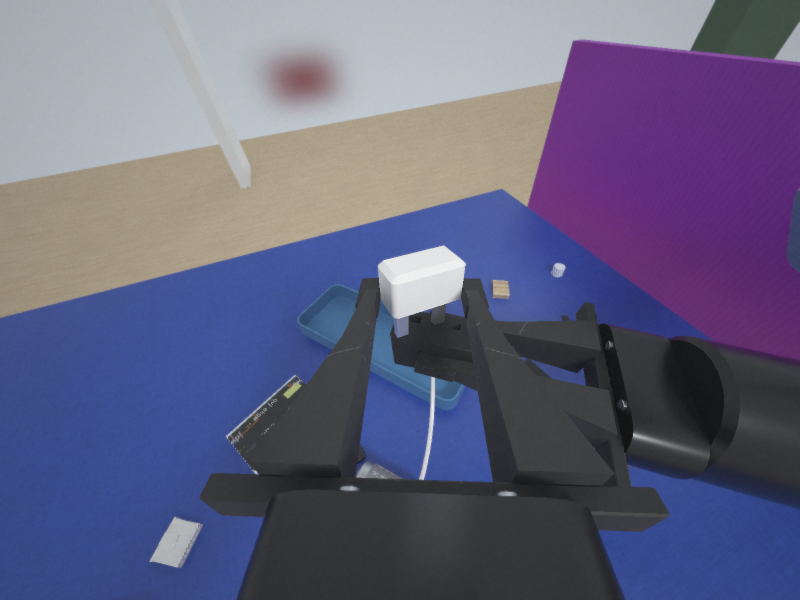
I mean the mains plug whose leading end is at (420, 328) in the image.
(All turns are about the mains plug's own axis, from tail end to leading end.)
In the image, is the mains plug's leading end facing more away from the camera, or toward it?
Away

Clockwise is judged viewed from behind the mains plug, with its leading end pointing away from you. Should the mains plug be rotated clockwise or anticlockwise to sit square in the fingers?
Clockwise

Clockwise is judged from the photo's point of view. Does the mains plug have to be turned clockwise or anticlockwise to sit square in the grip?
Clockwise

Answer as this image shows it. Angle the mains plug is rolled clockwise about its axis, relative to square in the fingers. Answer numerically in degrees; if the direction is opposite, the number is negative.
-27.0
